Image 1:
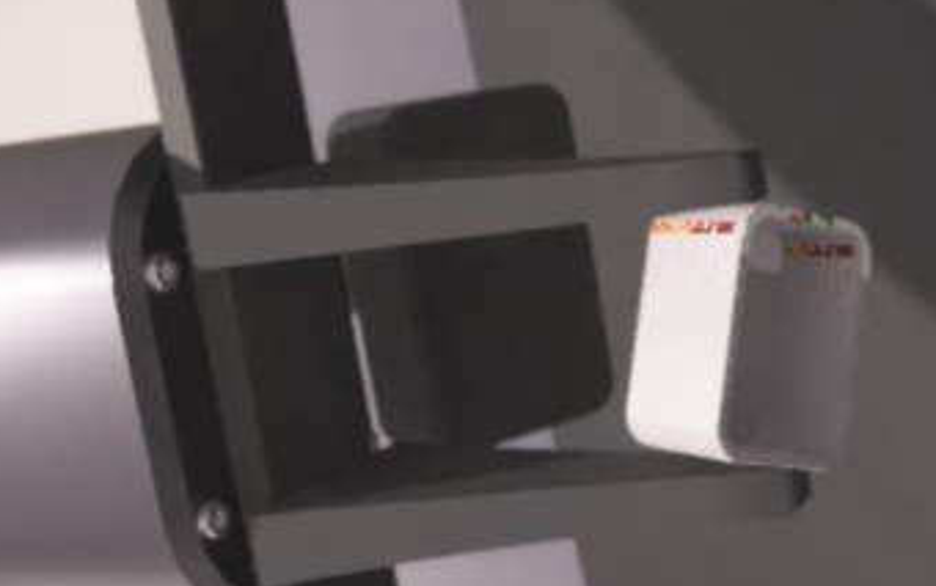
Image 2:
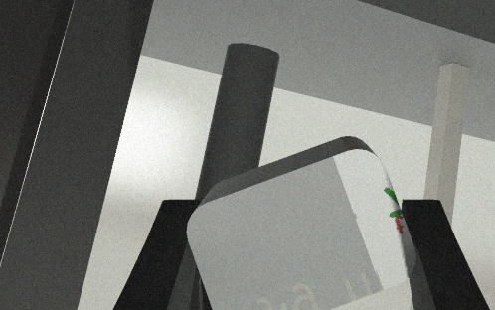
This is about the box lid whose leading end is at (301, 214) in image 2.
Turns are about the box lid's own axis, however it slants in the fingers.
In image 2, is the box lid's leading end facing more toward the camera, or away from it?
Away
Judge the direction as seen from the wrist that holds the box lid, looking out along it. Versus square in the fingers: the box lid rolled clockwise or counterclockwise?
Counterclockwise
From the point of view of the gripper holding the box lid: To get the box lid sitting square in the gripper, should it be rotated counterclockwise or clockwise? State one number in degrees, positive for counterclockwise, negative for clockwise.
-20
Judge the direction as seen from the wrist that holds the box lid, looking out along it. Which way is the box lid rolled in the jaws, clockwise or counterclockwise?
Counterclockwise
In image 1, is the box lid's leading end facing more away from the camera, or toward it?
Toward
